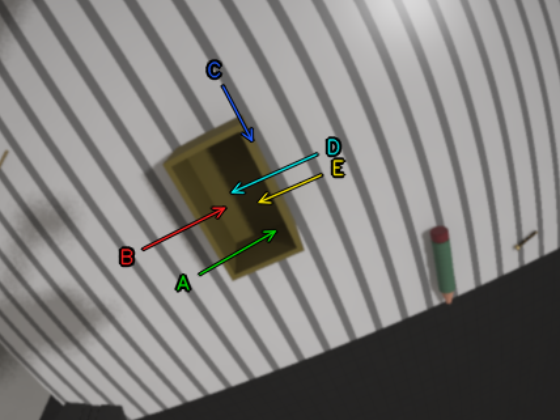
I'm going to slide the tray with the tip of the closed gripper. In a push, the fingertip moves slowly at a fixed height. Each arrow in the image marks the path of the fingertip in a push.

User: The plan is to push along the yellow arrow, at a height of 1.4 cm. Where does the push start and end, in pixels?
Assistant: From (321, 175) to (259, 202)

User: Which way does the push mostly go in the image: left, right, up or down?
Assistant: left

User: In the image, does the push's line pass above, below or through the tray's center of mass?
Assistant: Below it

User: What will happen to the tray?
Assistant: It slides, and turns clockwise by about 30° (seen from above).
